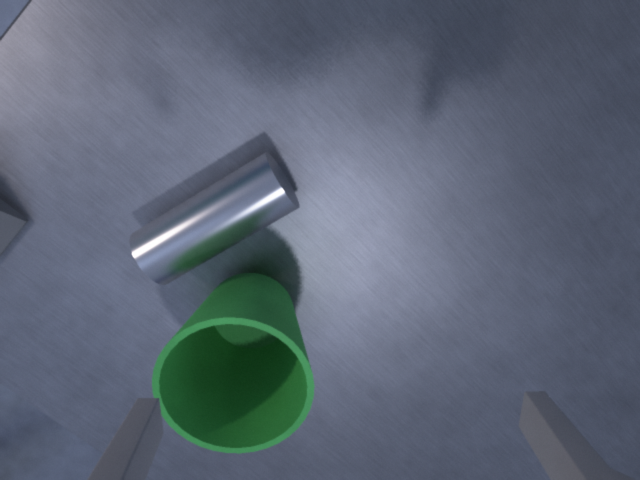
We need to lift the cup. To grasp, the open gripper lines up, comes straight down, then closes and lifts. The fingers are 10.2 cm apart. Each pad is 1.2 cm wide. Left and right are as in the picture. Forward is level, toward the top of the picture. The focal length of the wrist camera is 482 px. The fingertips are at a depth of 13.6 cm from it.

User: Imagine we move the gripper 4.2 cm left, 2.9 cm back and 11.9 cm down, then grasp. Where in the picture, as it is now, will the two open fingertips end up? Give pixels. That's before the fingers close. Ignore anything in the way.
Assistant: (150, 311) and (342, 308)

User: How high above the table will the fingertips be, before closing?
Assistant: 5.1 cm

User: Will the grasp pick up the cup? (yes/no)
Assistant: no
